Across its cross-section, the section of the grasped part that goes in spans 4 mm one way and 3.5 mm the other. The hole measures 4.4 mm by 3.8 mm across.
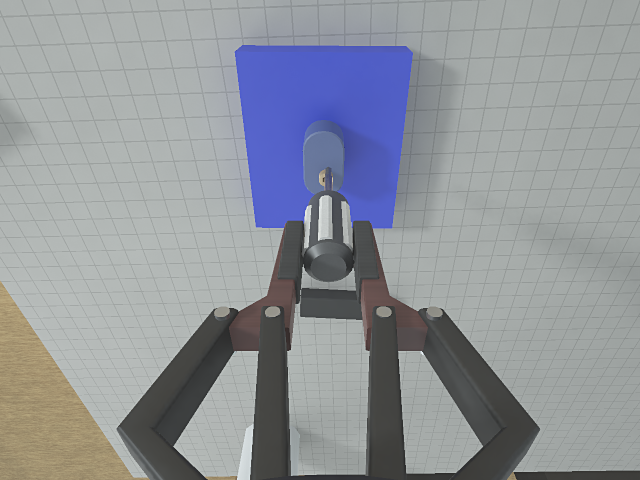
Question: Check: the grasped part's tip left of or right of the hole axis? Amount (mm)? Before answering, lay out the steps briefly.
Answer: Tip at [328, 169], hole at [326, 180]
Gap along the axis ≈ 9.2 mm
Pushed straight in, it lands at [328, 163]
Its miss has a component of 2.3 px right
Scale that way ≈ 1.69 px/mm
Offset = 2.3 / 1.69 = 1.4 mm
Answer: 1.4 mm right
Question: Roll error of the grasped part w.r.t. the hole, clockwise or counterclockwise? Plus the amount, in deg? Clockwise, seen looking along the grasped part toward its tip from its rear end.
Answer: Hard to tell from this view: somewhere between 21° clockwise and 18° counterclockwise. I'd look again from closer, or from another side.
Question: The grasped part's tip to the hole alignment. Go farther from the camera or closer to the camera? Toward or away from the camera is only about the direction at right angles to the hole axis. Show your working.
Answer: Tip at [328, 169], hole at [326, 180]
Gap along the axis ≈ 9.2 mm
Pushed straight in, it lands at [328, 163]
Its miss has a component of 17.0 px closer to the camera
Scale that way ≈ 1.57 px/mm
Offset = 17.0 / 1.57 = 10.8 mm
Answer: Farther
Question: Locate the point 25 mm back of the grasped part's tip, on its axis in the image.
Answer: [328, 190]
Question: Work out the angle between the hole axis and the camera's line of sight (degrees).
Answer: 26
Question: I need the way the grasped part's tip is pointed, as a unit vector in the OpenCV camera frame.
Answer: [0.00, -0.57, 0.82]
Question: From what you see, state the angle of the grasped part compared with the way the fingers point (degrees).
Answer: 0
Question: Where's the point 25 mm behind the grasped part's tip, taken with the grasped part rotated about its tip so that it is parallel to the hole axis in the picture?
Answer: [328, 190]
